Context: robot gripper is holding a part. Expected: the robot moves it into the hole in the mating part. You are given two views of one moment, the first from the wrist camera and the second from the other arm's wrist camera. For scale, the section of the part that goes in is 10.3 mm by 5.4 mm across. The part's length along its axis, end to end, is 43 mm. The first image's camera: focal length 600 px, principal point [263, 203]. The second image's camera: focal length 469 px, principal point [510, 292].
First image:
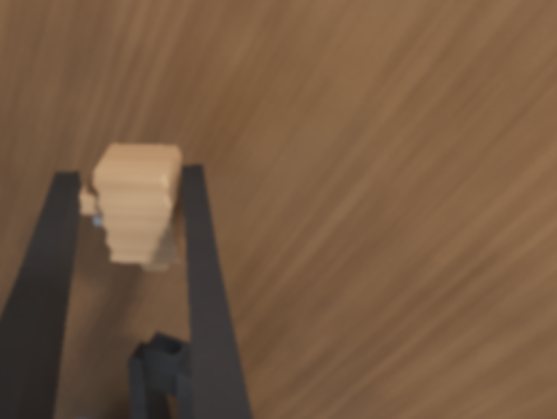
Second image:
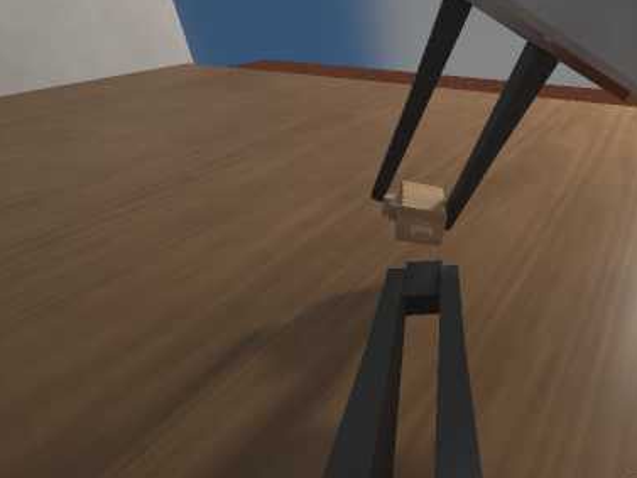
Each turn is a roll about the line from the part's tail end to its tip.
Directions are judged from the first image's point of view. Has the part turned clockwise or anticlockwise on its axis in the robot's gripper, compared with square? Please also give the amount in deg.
Clockwise, 14.0 degrees
